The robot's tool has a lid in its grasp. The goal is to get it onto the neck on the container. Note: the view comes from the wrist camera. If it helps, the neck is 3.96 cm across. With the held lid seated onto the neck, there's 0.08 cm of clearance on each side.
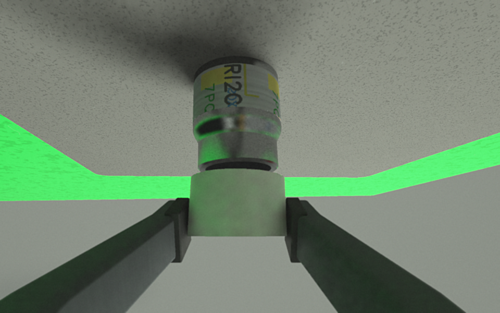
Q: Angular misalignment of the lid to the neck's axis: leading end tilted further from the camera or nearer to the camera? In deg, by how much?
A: 0°
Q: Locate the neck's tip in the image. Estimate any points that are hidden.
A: (238, 169)
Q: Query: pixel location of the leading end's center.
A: (238, 179)
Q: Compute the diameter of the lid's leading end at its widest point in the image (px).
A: 94
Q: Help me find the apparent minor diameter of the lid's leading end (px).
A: 18
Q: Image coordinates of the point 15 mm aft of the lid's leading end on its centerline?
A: (237, 210)
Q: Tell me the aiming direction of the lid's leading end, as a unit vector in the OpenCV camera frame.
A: [0.00, -0.96, 0.27]
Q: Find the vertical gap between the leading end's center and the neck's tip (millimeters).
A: 4.7
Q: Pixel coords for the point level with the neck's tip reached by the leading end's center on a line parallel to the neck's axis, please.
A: (237, 169)
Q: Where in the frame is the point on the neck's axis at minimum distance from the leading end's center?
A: (238, 179)
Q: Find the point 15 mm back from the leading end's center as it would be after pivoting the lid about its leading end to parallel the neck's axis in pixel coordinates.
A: (238, 210)
